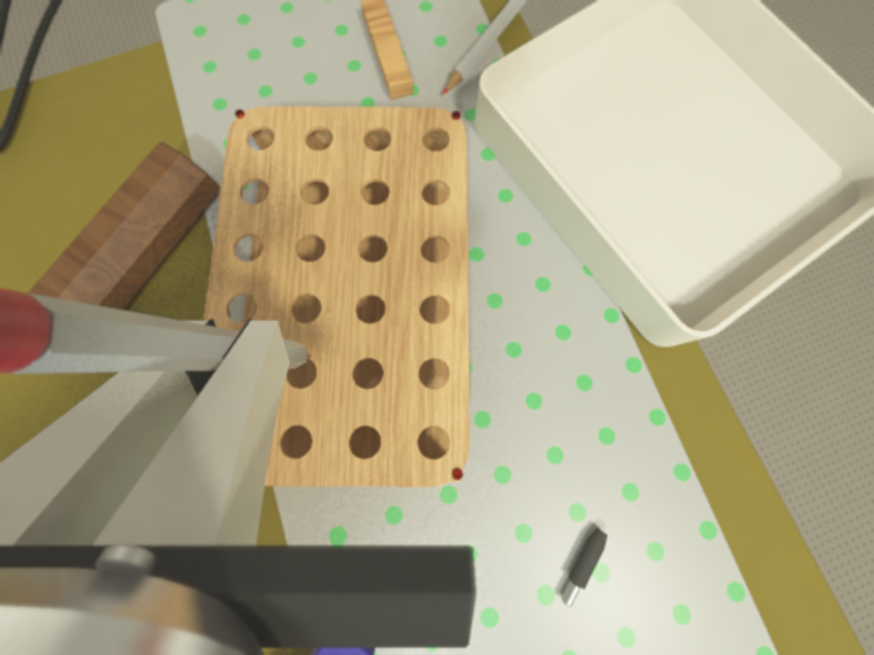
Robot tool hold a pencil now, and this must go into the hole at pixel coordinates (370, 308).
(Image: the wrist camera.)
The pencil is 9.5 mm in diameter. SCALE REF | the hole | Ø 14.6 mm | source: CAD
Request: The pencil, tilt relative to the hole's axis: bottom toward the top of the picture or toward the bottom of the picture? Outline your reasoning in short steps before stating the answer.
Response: Bottom at (309, 356)
50 mm back along its center line: (249, 351)
If it were straight, that would be at (250, 331)
The difference has a component of 19.6 px toward the bottom of the picture
At about 3.76 px/mm, that's 19.6 / 3.76 = 5.2 mm
Its rear end leans asin(5.2 / 50) = 6° that way, so its bottom points toward the top of the picture
So: up
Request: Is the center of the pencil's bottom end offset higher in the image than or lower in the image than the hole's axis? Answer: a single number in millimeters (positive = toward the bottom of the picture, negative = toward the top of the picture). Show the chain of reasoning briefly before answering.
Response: Bottom at (309, 356), hole at (370, 308)
Gap along the axis ≈ 28.1 mm
Pushed straight in, it lands at (329, 364)
Its miss has a component of 55.4 px toward the bottom of the picture
Scale that way ≈ 2.11 px/mm
Offset = 55.4 / 2.11 = 26.3 mm
So: 26.3
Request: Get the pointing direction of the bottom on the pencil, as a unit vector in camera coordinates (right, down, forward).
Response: [-0.01, 0.10, 1.00]
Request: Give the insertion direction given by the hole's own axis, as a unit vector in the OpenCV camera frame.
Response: [0.00, 0.20, 0.98]
